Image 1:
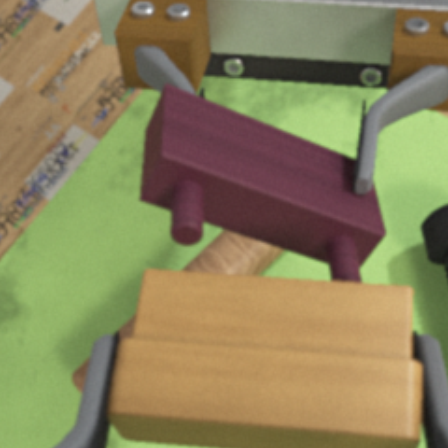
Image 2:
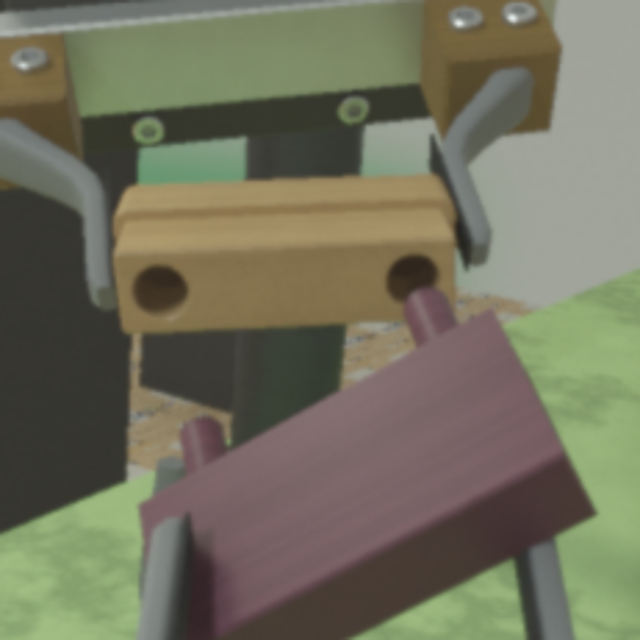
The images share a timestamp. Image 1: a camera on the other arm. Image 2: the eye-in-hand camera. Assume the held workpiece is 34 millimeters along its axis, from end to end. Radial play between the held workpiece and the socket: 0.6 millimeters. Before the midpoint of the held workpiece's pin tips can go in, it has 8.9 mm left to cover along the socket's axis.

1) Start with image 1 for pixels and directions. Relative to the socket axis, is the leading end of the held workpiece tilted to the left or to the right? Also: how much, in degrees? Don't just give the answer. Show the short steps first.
Leading end at (270, 263)
30 mm back along its center line: (261, 158)
If it were straight, that would be at (286, 121)
The difference has a component of 21.8 px to the left
At about 5.31 px/mm, that's 21.8 / 5.31 = 4.1 mm
Its back end leans asin(4.1 / 30) = 8° that way, so its leading end points to the right
Final answer: right, 8 degrees
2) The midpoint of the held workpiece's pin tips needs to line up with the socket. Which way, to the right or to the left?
right
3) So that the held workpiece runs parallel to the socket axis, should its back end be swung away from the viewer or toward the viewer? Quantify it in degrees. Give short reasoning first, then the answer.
Leading end at (270, 263)
30 mm back along its center line: (261, 158)
If it were straight, that would be at (286, 121)
The difference has a component of 31.3 px away from the viewer
At about 3.41 px/mm, that's 31.3 / 3.41 = 9.2 mm
Its back end leans asin(9.2 / 30) = 18° that way, so its leading end points toward the viewer
Final answer: toward, 18 degrees
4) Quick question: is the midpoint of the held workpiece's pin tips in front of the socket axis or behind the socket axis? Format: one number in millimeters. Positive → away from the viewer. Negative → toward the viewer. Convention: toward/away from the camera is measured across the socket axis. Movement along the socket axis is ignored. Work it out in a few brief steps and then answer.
Image 1: leading end at (270, 263), socket at (277, 292)
Image 2: leading end at (310, 368), socket at (287, 287)
Let g be the gap along the axis, d the offset away from image 1's camera, and s the offset to the right in image 1
s ≈ -1.5 mm
In image 1 it looks 4.6 mm out along the axis: 0.88 g - 0.47 d = 4.6
In image 2 it looks 9.3 mm out along the axis: 0.33 g + 0.94 d + 0.11 s = 9.3
Solving: g = 8.9 mm, d = 6.9 mm
Final answer: +6.9
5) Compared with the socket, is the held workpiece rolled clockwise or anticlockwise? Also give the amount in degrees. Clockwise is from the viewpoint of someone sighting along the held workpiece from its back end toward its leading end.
anticlockwise, 28 degrees
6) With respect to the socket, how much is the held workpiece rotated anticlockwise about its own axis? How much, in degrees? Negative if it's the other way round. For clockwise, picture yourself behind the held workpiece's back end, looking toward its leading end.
+28
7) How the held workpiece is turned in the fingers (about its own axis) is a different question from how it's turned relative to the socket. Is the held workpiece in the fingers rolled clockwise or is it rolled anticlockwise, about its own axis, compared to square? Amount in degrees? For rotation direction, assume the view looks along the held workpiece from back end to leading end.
anticlockwise, 27 degrees
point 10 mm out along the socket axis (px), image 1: (283, 237)
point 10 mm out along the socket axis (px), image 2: (288, 317)
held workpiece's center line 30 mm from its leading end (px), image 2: (370, 561)
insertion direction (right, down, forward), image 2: [-0.06, -0.51, 0.86]
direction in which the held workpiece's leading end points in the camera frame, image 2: [-0.23, -0.72, 0.65]
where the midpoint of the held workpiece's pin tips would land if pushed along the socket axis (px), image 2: (308, 339)
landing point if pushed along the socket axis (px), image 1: (265, 310)
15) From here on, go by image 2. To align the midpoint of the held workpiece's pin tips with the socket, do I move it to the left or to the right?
left
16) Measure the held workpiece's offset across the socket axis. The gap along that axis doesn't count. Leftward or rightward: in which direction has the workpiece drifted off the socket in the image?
Rightward
